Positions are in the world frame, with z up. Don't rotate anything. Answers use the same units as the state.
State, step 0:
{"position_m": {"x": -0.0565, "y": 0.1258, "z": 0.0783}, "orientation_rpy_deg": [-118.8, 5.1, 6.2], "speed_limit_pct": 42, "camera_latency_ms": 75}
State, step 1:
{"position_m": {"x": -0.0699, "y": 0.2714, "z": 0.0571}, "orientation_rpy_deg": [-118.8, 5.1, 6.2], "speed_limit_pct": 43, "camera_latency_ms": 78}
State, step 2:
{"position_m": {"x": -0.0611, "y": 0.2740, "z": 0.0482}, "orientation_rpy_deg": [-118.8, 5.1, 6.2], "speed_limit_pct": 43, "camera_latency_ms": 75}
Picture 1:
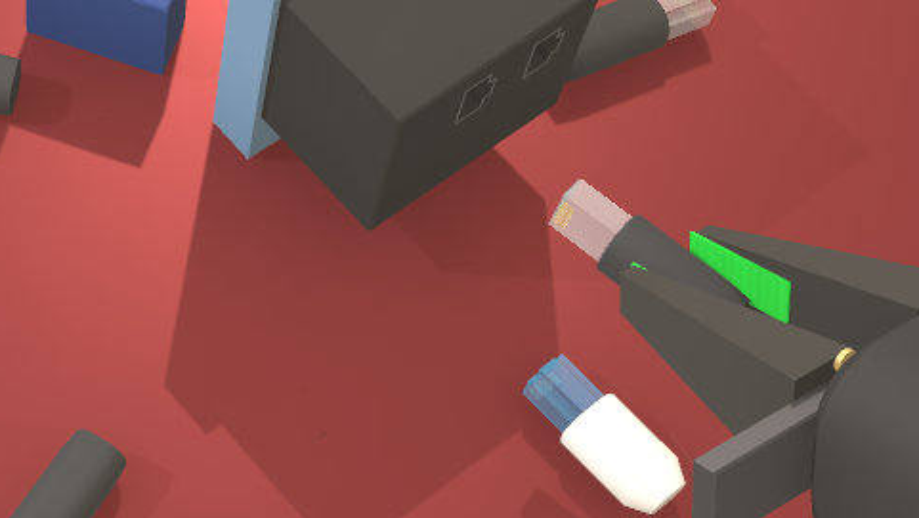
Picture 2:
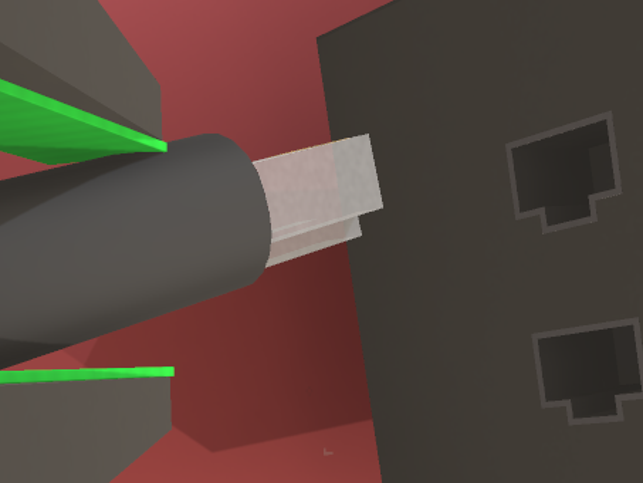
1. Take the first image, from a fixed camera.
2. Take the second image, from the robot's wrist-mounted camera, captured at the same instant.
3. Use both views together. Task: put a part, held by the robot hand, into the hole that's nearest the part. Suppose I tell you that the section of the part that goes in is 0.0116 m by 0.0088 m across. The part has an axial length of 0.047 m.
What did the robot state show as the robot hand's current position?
{"x": -0.0611, "y": 0.2740, "z": 0.0482}

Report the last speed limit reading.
43%
